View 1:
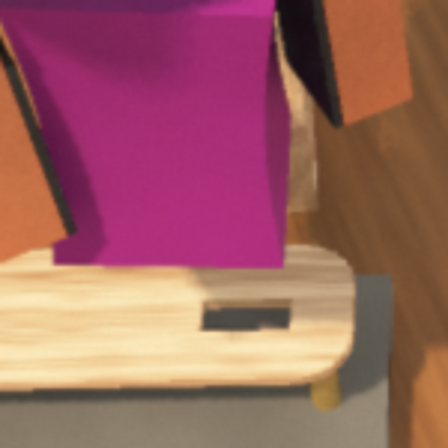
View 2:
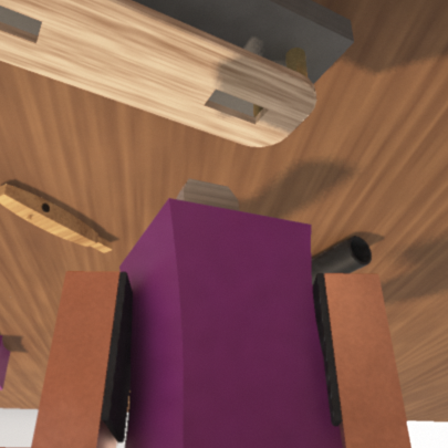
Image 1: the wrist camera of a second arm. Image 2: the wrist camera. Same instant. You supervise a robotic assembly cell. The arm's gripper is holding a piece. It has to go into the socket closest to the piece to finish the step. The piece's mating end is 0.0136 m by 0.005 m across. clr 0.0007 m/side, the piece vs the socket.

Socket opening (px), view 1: [245, 315]
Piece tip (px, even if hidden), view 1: [186, 256]
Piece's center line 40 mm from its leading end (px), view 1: [162, 58]
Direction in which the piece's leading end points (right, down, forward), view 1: [-0.07, 0.64, 0.77]
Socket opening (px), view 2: [236, 107]
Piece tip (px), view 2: [205, 186]
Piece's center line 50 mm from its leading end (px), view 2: [225, 414]
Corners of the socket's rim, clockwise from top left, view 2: [215, 88], [268, 109], [255, 124], [203, 105]
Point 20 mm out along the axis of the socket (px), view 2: [237, 174]
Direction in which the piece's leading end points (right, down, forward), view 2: [-0.08, -0.88, 0.47]
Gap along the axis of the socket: 22.3 mm
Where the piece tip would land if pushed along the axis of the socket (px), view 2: [207, 112]
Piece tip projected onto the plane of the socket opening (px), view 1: [208, 340]

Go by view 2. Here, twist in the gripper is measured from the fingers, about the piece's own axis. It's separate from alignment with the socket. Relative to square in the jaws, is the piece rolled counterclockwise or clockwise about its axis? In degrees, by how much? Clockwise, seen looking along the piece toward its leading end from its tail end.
Clockwise, 26°

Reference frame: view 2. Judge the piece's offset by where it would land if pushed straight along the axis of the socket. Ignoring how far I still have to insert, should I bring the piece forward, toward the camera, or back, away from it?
I should bring it forward.

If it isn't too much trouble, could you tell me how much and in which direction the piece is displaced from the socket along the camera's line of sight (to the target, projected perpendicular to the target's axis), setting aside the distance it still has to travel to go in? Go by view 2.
1.7 mm away from the camera

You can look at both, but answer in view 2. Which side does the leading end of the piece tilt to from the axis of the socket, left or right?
Left

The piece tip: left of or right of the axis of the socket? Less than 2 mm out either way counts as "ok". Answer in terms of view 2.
Left

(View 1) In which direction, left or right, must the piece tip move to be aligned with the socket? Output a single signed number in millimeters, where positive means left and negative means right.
-6.7
